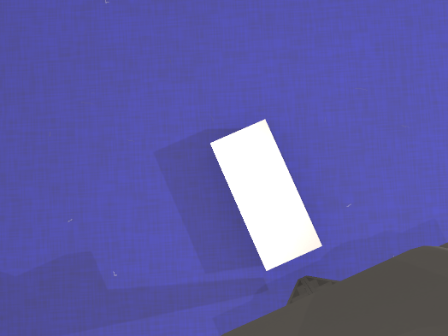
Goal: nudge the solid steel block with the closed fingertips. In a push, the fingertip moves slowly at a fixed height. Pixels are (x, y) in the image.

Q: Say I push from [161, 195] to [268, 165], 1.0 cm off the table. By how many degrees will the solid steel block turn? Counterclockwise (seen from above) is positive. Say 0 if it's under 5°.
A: -34
